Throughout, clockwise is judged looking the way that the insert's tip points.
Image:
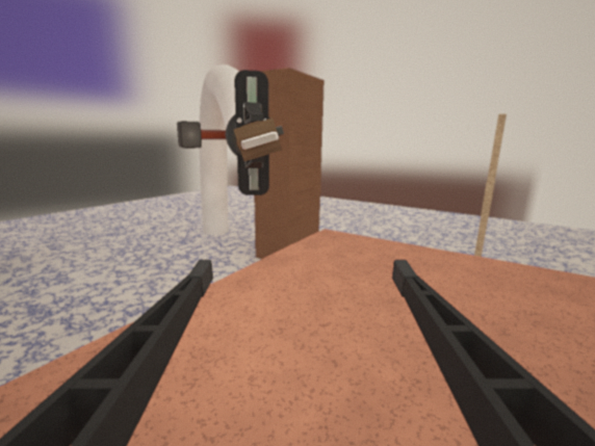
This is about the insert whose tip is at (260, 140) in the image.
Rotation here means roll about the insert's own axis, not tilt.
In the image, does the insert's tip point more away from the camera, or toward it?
toward
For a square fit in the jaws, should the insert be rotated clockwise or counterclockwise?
counterclockwise
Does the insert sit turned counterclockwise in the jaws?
no
